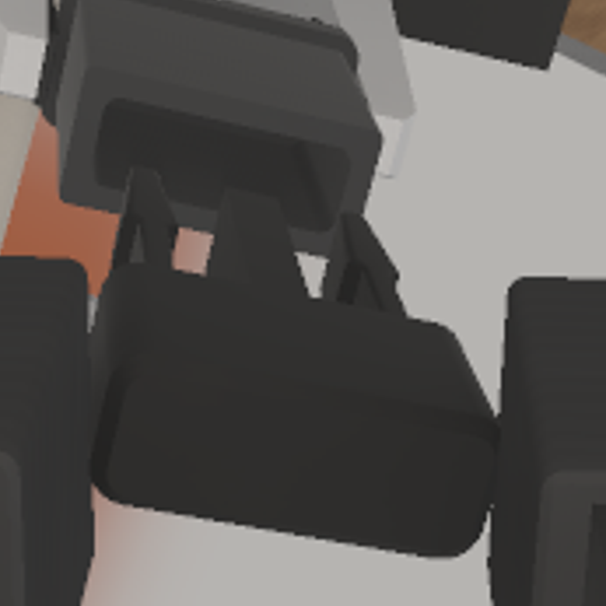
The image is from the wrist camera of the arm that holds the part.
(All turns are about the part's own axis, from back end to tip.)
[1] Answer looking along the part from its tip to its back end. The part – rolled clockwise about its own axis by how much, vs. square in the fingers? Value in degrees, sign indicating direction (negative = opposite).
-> -13

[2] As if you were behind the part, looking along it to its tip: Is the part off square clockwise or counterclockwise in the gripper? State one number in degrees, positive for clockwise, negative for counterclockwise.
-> 13
